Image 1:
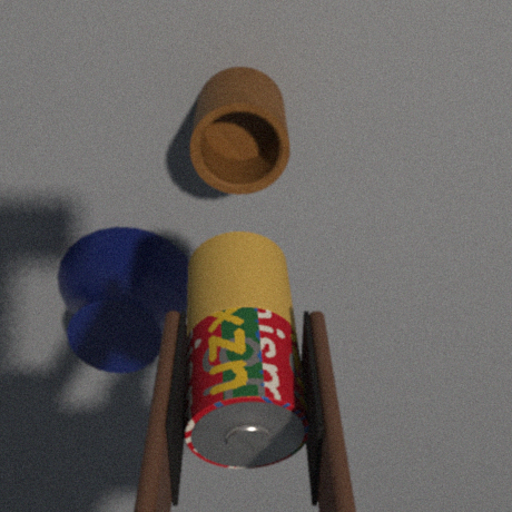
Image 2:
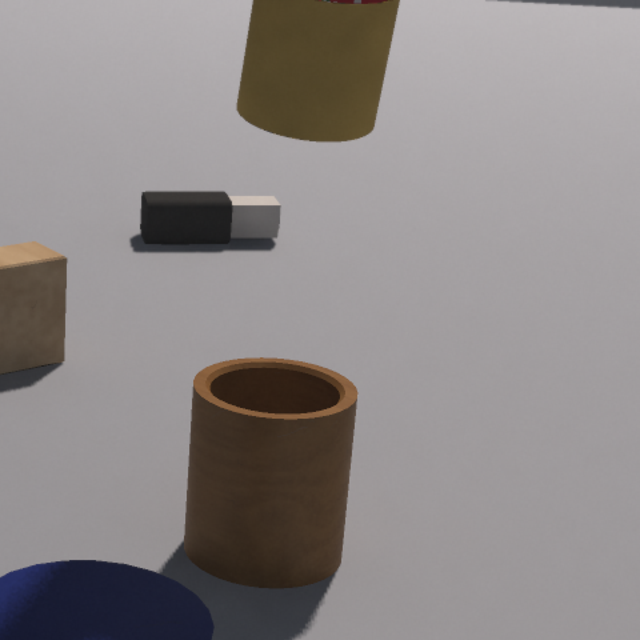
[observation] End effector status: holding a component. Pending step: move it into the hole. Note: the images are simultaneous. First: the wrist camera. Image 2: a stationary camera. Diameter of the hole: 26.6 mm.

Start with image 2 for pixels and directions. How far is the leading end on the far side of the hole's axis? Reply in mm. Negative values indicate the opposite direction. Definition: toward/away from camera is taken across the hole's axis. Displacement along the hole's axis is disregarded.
-6.9
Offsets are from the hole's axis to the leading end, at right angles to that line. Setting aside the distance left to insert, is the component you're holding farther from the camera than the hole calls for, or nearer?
Nearer
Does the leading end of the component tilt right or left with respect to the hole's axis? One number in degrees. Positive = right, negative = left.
-5
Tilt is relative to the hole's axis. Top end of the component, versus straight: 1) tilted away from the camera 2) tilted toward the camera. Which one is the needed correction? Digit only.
1
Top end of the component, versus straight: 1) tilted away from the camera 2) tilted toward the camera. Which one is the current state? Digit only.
2
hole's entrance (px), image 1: (240, 150)
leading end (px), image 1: (237, 267)
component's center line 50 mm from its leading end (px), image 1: (247, 436)
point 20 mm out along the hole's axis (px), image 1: (239, 178)
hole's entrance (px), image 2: (274, 386)
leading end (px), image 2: (304, 117)
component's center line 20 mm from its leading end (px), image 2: (323, 14)
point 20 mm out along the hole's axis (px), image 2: (282, 295)
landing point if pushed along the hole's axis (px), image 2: (282, 400)
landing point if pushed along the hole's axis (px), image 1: (239, 169)
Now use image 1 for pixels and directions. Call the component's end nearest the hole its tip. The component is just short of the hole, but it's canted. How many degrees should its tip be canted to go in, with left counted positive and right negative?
-3°
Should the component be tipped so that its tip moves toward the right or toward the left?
Its tip should move toward the right.
